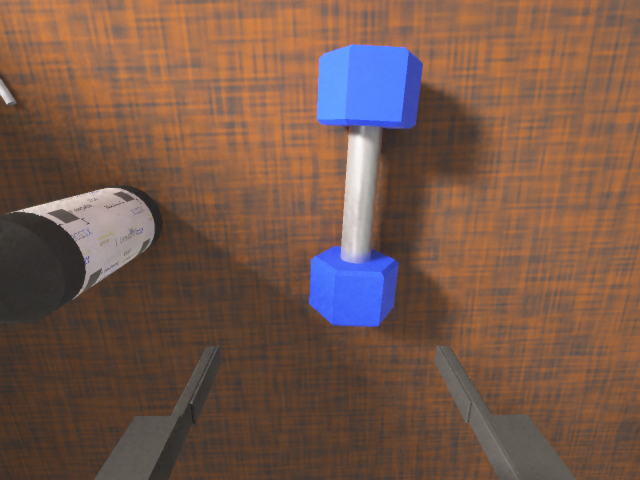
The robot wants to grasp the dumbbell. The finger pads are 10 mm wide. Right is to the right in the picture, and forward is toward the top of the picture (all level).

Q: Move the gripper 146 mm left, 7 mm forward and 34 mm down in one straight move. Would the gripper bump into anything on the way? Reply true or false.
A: true
